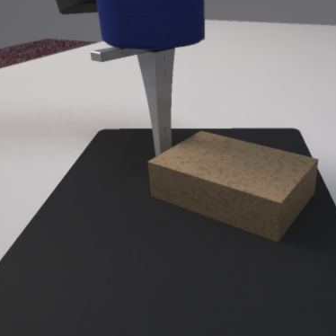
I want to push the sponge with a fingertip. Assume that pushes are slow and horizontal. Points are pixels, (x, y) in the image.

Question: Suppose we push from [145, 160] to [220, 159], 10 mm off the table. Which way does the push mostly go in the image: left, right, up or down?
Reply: right

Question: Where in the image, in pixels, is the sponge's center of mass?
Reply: [233, 177]

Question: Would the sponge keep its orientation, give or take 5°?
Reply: No
